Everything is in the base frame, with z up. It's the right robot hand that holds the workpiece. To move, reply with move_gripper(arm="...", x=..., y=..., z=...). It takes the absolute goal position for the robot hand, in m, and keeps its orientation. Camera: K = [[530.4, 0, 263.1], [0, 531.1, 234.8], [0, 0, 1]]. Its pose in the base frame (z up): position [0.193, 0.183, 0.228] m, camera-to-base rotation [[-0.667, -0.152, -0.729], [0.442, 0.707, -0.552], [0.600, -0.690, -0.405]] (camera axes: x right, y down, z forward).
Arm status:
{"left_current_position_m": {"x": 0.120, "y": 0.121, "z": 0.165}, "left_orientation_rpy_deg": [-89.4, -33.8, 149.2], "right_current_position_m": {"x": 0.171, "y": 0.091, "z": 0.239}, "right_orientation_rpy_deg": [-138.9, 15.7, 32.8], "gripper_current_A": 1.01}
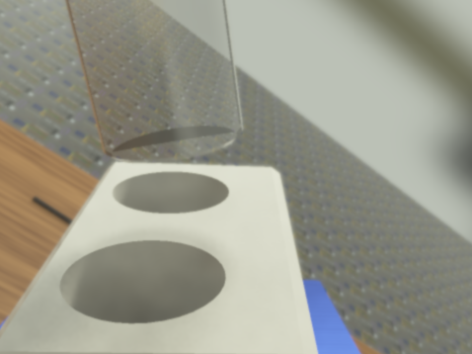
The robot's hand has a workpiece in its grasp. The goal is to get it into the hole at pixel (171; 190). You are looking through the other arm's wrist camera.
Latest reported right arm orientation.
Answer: [-138.9, 15.7, 32.8]

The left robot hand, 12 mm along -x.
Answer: move_gripper(arm="left", x=0.108, y=0.121, z=0.165)

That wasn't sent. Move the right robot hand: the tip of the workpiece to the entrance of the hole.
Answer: move_gripper(arm="right", x=0.156, y=0.080, z=0.223)
